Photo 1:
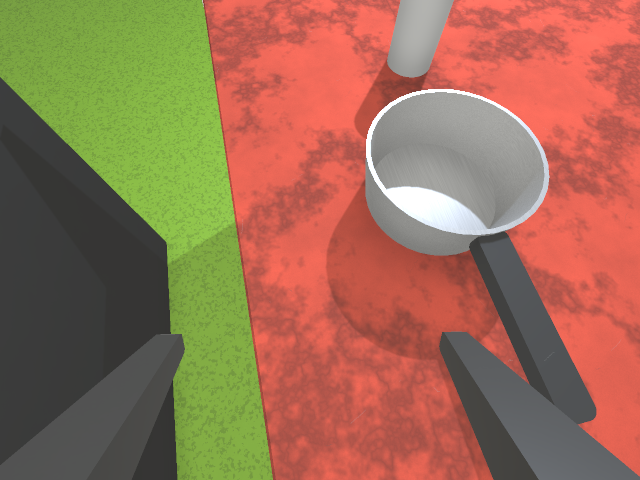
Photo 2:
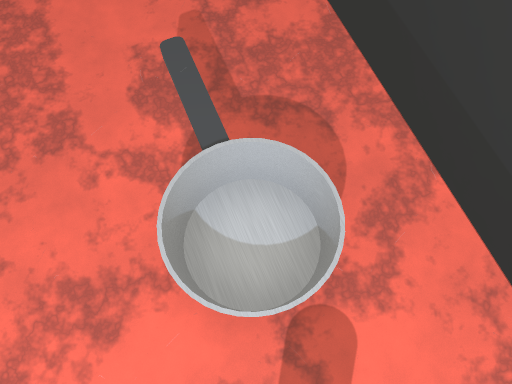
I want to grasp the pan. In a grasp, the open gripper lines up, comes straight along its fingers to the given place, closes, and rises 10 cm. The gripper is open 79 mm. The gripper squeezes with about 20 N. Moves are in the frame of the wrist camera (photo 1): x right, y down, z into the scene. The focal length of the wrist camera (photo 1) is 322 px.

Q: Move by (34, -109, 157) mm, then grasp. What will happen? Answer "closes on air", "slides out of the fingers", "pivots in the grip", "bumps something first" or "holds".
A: pivots in the grip

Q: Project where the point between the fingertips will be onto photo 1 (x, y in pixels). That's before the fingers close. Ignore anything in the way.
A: (360, 141)

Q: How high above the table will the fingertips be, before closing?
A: 50 mm
